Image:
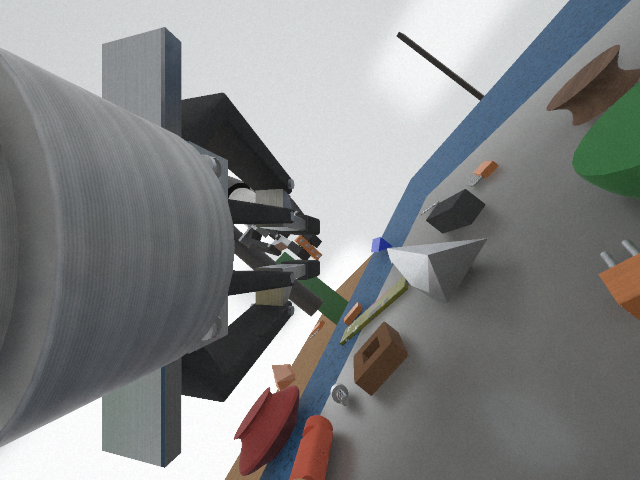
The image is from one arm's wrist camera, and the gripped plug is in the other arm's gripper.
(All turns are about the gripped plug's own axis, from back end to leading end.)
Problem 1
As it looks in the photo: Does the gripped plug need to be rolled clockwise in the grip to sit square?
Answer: No
